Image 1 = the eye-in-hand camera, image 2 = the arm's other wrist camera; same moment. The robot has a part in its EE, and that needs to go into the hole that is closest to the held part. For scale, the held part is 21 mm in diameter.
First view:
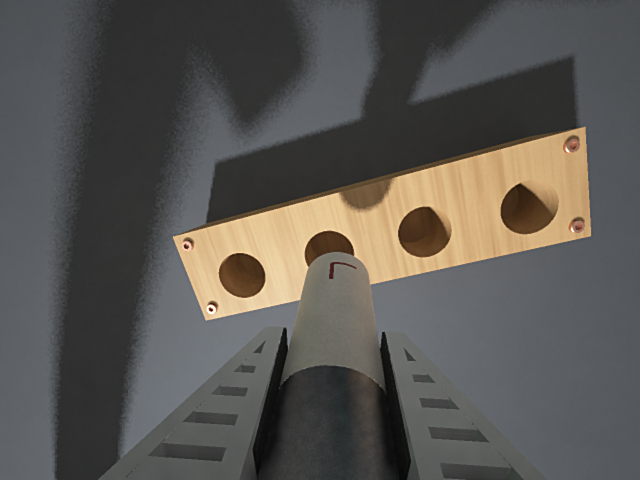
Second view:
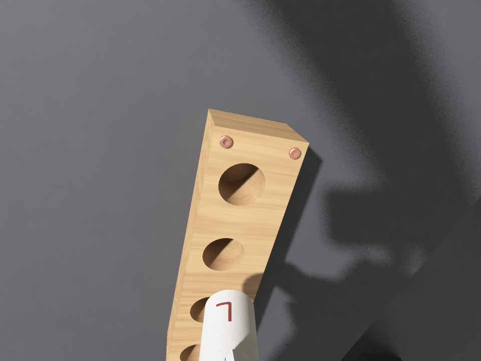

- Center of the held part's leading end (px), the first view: (337,279)
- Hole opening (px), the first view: (329,255)
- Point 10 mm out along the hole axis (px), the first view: (328,262)
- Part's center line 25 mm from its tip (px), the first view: (334,333)
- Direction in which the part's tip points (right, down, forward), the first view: [0.08, -0.41, 0.91]
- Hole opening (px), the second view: (223,255)
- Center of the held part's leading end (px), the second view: (229,308)
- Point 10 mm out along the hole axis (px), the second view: (226,269)
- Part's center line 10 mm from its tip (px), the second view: (229,328)
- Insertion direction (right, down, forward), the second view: [-0.17, -0.45, 0.87]
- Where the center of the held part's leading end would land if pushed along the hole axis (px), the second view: (221,260)
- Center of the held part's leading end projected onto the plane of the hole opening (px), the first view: (338,254)
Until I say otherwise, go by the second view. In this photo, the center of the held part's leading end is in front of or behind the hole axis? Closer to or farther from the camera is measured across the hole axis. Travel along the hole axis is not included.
Behind
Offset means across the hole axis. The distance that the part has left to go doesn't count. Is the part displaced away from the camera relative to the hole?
Yes
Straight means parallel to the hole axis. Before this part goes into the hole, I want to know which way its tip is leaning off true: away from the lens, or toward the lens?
Away from the lens
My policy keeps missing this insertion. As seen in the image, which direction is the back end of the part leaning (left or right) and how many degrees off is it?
Left, 8.2 degrees
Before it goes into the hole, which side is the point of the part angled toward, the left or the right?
It's angled toward the right.
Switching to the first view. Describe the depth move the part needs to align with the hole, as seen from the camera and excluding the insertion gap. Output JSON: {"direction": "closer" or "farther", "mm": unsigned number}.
{"direction": "farther", "mm": 0.8}
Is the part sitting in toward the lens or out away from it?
in
